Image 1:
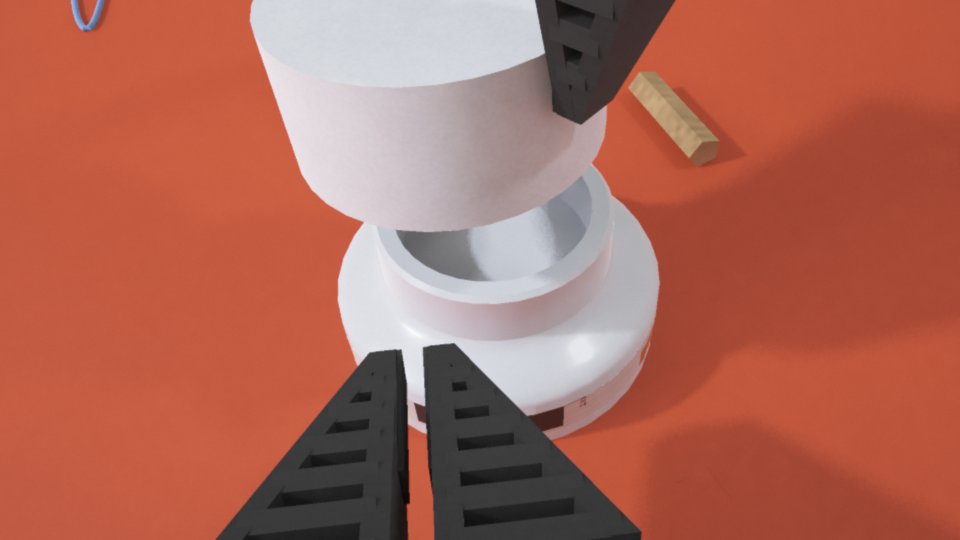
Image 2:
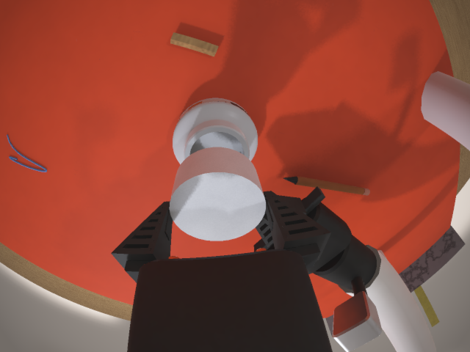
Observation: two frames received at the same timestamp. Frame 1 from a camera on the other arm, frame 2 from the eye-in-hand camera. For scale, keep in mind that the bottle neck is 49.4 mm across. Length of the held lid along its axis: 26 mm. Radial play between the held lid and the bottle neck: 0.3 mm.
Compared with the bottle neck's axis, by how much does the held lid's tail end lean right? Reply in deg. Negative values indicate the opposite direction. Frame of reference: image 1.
-1
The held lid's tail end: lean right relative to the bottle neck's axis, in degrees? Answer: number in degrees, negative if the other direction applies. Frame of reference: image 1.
-1
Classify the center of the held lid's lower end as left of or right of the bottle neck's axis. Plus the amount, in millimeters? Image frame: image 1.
Left, 6.4 mm
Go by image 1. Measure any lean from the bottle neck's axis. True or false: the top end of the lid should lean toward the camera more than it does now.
True
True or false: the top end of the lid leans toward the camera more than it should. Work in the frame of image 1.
False
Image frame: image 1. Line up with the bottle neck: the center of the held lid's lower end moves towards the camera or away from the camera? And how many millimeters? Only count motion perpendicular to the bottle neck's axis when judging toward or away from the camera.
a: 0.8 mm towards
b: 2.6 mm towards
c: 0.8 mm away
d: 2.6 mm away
d
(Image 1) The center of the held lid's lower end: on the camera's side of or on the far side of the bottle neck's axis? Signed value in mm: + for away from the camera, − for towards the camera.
-2.6
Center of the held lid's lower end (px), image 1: (450, 124)
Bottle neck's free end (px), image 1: (491, 205)
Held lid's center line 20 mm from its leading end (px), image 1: (435, 21)
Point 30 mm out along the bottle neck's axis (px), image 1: (482, 81)
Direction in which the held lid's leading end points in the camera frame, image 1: [0.09, 0.67, 0.74]
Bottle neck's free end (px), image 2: (217, 156)
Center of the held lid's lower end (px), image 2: (216, 183)
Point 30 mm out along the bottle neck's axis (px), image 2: (220, 181)
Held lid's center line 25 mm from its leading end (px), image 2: (217, 210)
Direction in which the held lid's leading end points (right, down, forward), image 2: [-0.09, -0.58, 0.81]
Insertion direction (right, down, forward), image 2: [-0.14, -0.58, 0.80]
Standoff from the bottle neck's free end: 23.5 mm
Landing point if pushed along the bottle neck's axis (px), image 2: (214, 164)
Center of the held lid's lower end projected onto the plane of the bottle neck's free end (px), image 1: (461, 217)
